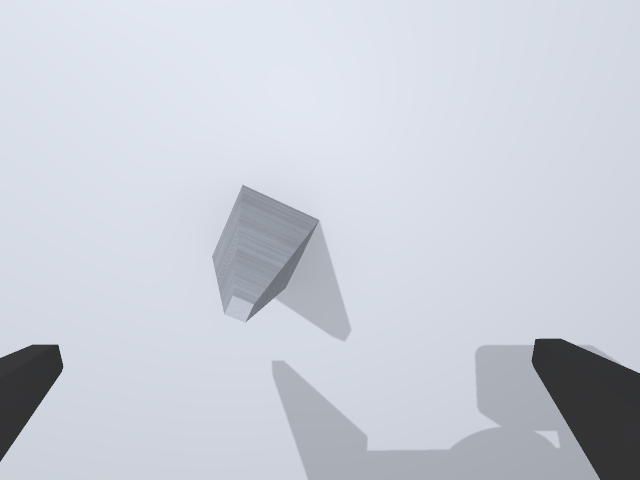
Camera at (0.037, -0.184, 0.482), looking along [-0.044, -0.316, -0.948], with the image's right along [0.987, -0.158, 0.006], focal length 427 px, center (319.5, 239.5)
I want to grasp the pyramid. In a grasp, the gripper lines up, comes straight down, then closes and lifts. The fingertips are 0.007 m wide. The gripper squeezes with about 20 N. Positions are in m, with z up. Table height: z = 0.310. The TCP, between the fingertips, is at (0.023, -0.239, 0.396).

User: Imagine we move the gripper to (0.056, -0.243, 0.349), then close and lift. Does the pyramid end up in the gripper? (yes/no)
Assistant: no

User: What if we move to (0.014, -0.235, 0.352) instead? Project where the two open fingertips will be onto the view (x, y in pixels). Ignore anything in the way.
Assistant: (104, 272) and (440, 268)

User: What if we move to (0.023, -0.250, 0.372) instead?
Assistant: (120, 339) and (494, 335)
